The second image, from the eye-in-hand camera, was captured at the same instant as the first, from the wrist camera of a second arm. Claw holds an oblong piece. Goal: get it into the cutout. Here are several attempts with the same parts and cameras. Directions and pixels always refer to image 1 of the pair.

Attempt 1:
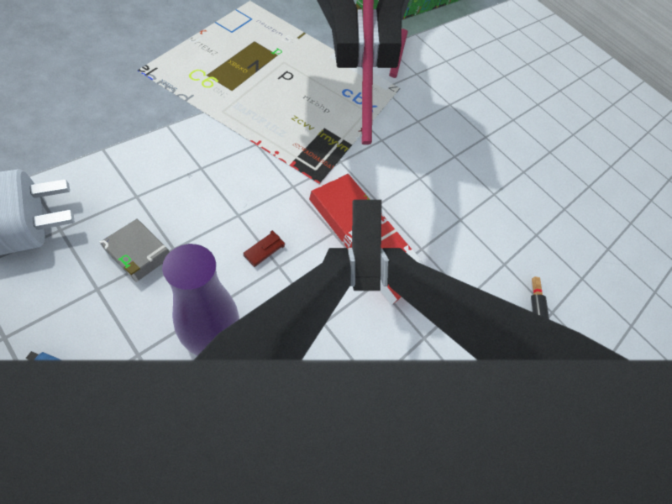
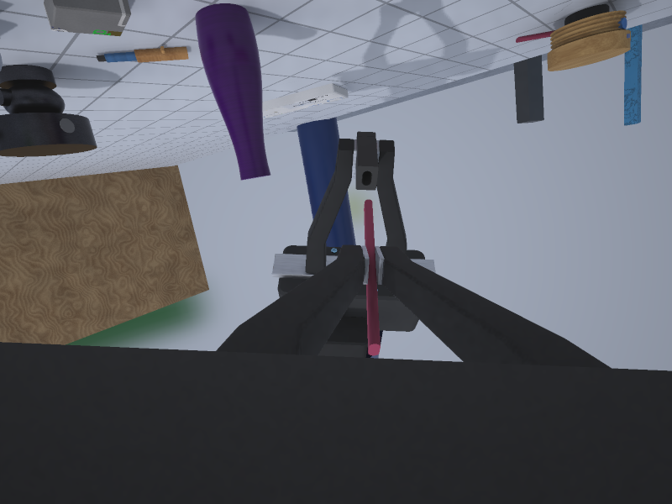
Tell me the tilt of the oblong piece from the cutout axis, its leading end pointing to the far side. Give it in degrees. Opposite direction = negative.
0.0
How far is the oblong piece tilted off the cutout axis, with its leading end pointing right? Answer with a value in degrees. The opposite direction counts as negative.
0.0
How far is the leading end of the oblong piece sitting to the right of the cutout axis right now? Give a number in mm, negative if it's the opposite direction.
0.0
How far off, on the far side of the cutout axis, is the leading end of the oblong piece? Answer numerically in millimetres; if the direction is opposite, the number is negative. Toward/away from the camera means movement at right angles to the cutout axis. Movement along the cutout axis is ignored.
0.0
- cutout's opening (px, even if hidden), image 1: (366, 200)

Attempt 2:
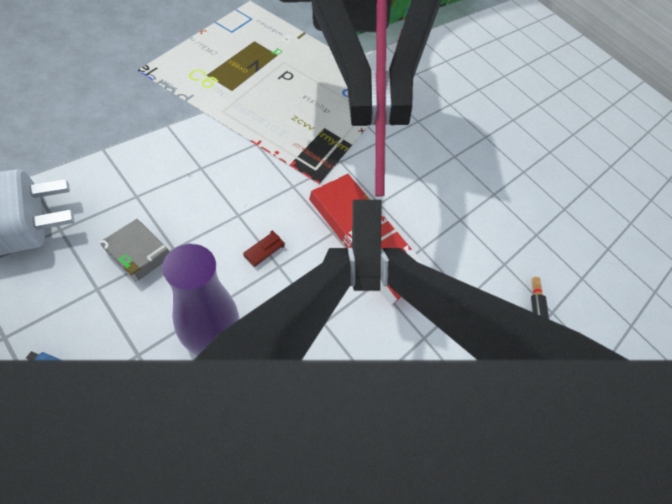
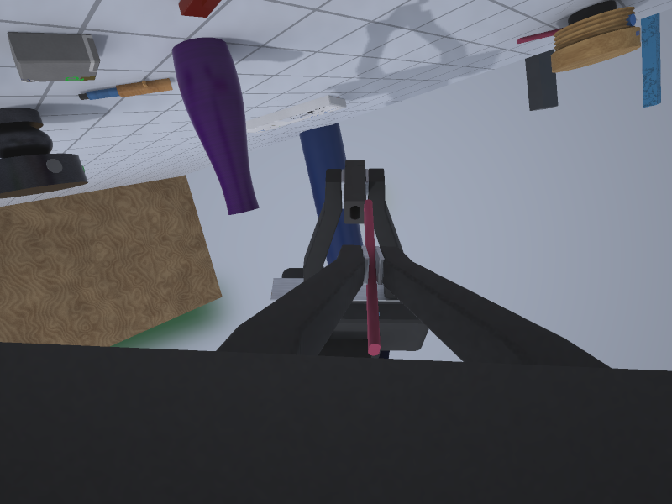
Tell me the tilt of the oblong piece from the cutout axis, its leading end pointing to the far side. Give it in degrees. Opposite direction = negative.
-0.7
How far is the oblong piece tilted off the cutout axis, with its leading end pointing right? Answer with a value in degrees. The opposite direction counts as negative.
0.1
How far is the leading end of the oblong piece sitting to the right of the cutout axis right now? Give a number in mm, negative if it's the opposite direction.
5.4
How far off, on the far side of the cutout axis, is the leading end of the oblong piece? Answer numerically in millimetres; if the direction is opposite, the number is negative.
6.8
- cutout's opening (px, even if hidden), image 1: (366, 200)

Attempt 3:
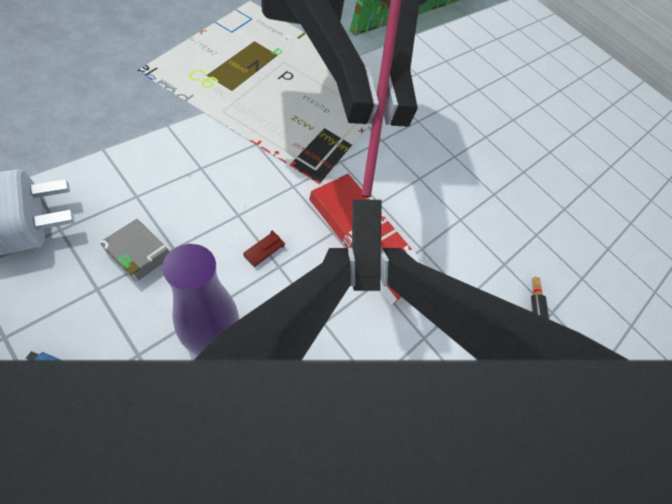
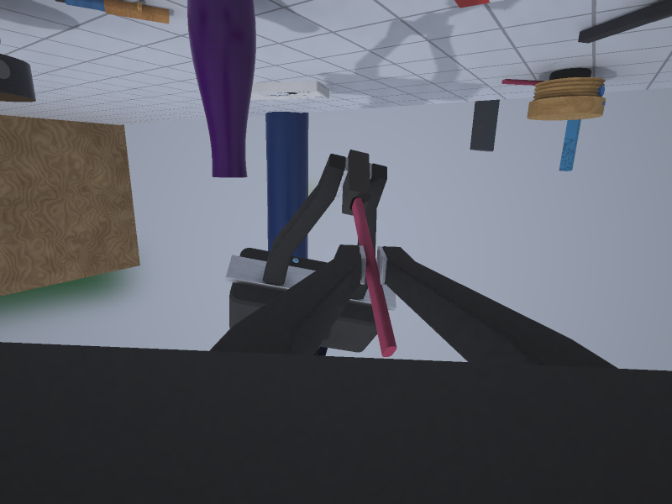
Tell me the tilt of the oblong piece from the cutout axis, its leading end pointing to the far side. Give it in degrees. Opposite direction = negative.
-1.2
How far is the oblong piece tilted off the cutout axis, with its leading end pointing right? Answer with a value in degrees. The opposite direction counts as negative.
-8.2
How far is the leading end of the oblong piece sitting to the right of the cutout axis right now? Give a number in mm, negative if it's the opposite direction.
-0.1
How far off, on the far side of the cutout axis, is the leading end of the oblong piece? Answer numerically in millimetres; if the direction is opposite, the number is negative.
1.5
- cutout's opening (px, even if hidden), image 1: (366, 200)

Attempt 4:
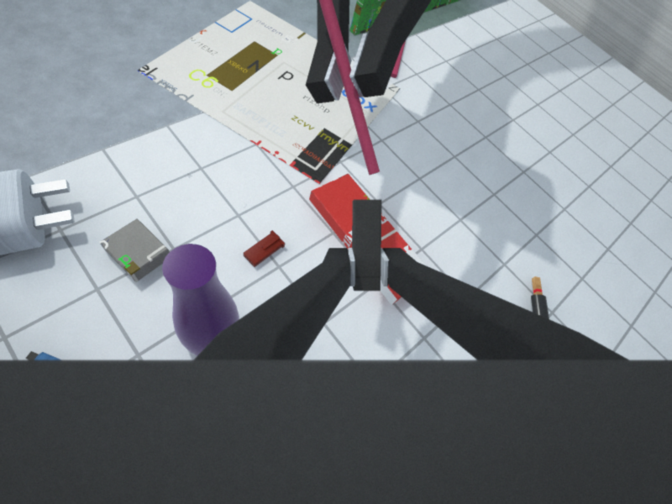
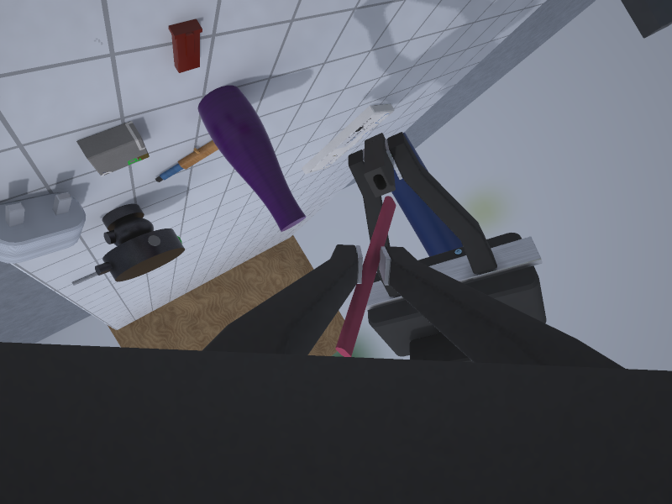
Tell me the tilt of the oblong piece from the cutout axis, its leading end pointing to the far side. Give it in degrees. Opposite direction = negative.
5.0
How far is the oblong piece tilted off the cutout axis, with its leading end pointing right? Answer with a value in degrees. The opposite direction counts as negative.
16.6
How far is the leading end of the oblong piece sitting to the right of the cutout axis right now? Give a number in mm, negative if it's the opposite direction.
3.0
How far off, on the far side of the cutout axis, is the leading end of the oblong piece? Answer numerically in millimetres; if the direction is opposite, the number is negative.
-5.9
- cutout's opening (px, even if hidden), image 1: (366, 200)

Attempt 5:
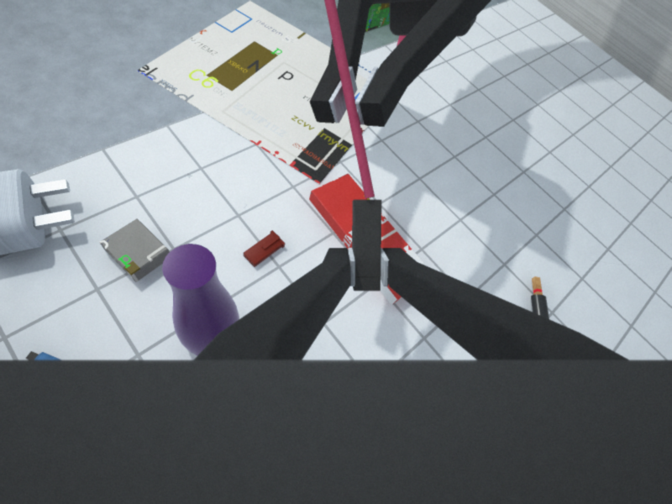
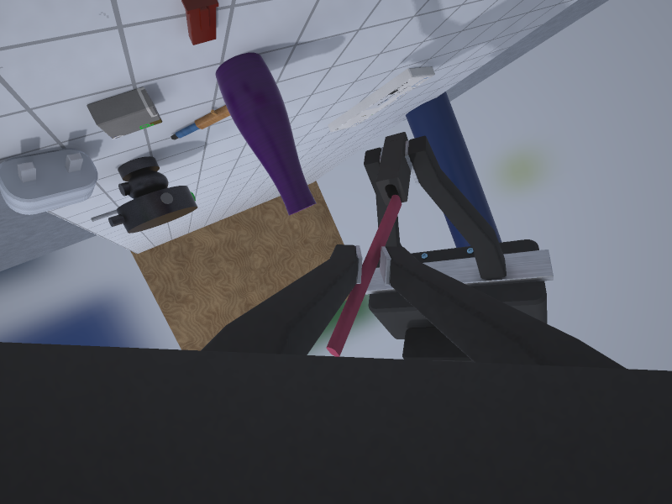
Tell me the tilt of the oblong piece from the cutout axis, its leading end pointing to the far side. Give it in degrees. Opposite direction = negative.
1.9
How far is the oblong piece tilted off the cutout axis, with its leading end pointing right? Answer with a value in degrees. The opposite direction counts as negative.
12.2
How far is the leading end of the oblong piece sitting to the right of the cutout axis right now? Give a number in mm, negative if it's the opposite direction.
1.4
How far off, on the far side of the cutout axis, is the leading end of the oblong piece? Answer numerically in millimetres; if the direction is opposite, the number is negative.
-4.8
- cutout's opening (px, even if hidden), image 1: (366, 200)

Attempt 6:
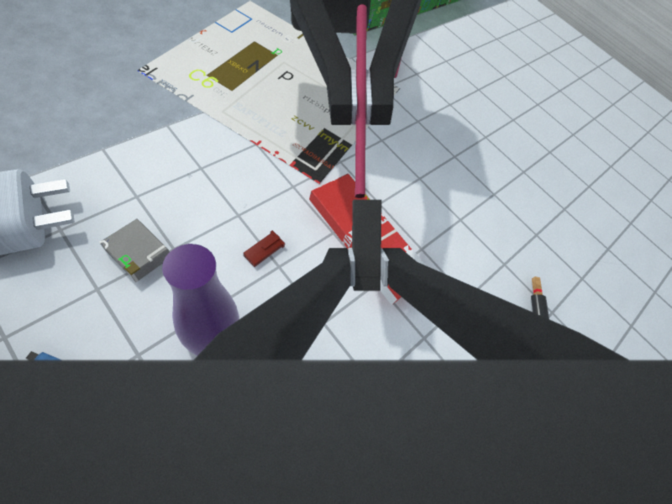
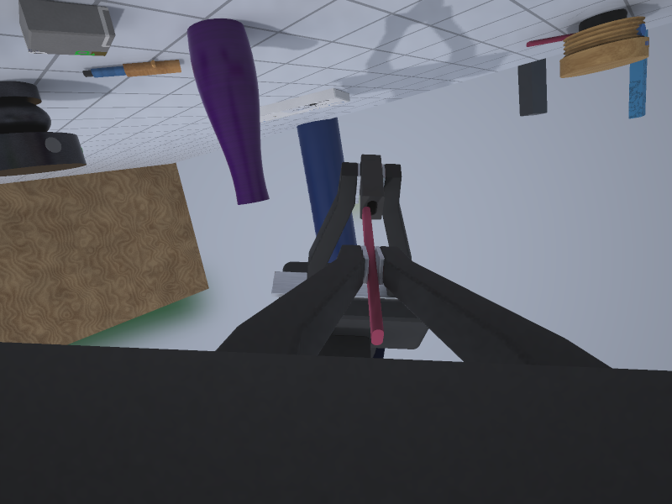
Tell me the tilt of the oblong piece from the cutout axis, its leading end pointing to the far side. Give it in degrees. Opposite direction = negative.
-9.7
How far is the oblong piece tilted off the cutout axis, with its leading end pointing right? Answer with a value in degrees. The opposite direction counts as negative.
0.0
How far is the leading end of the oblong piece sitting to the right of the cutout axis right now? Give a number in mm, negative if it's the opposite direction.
-2.5
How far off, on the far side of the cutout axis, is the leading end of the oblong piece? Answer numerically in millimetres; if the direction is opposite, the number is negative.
-2.2
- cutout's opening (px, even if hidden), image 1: (366, 200)
